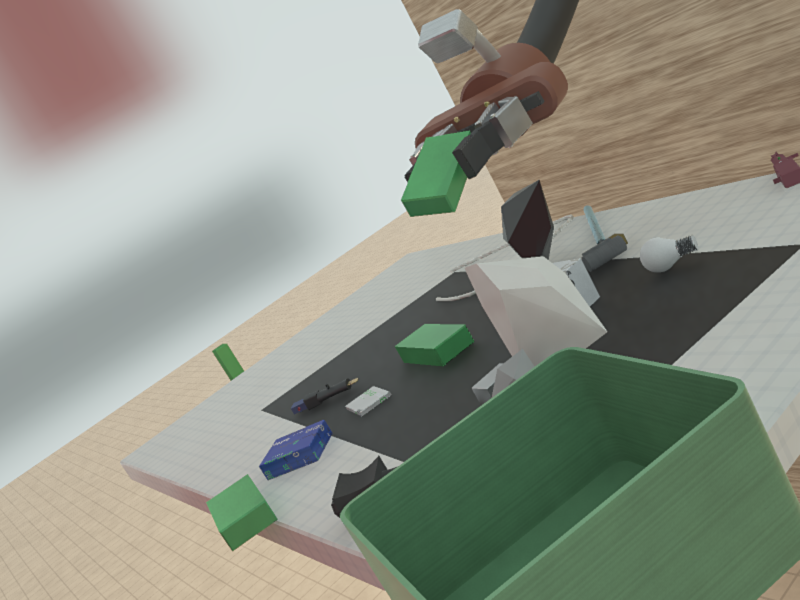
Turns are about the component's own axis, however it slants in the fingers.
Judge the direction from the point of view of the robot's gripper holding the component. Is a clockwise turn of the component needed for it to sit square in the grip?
yes

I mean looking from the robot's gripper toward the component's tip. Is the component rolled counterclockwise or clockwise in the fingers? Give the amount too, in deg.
counterclockwise, 16°
